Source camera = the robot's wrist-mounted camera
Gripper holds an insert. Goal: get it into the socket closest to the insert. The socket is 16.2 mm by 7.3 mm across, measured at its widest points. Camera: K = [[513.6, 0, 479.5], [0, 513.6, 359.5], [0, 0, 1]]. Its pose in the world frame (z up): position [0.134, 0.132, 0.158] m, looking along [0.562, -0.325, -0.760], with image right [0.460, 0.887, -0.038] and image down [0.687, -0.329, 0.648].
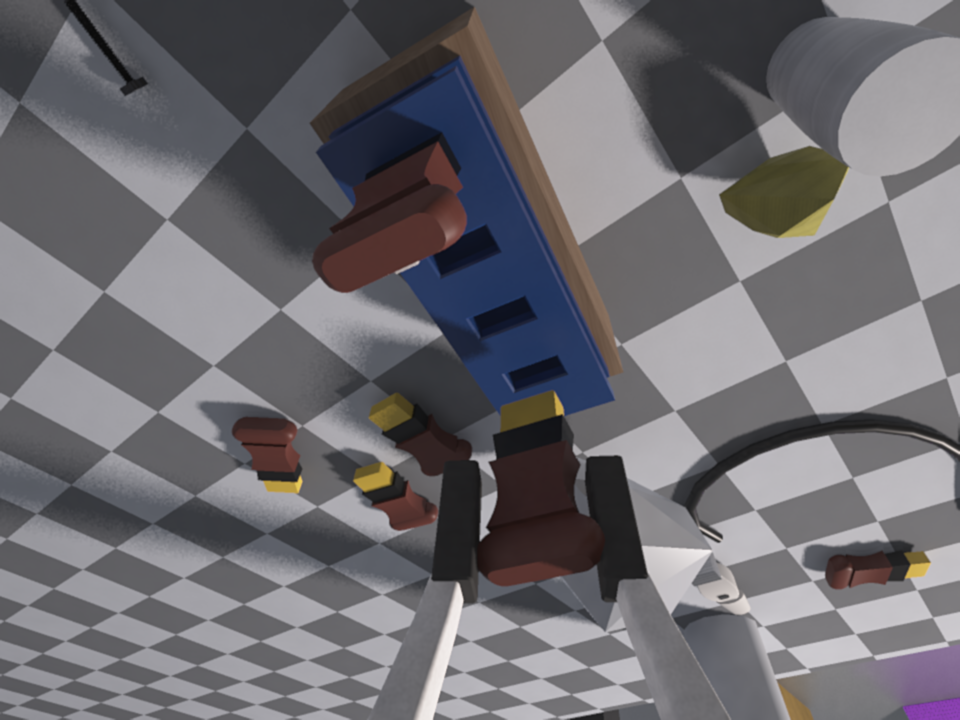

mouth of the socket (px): (534, 374)
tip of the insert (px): (531, 405)
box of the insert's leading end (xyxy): [502, 389, 561, 420]
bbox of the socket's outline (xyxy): [504, 356, 565, 391]
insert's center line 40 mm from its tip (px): (537, 537)
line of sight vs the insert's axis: 46°
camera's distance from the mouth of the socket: 15.0 cm
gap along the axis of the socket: 11.2 mm
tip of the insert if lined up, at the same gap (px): (536, 402)
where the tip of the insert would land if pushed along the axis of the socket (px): (530, 377)

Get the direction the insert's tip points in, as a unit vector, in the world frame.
[0.00, 0.00, -1.00]

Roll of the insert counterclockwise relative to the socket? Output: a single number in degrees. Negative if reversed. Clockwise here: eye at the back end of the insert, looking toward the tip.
-1

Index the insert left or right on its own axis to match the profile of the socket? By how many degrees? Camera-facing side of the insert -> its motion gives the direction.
left, 1°

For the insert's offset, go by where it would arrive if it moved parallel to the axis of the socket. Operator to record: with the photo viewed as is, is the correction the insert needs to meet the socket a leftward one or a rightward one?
Rightward

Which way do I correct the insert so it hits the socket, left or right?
right

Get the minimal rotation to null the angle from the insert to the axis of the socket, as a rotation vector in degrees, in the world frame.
[0, 0, 0]

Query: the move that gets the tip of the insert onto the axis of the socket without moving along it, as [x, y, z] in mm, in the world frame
[-0.6, 1.8, 0.0]

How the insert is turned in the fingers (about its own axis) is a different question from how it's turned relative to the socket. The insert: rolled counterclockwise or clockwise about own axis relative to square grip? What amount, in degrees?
counterclockwise, 21°

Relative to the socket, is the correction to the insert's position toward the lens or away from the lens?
Toward the lens

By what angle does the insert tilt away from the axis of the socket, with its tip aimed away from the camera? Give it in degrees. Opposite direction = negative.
0

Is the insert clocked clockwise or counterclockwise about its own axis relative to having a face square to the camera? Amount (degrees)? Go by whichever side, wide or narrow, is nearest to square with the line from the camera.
counterclockwise, 21°
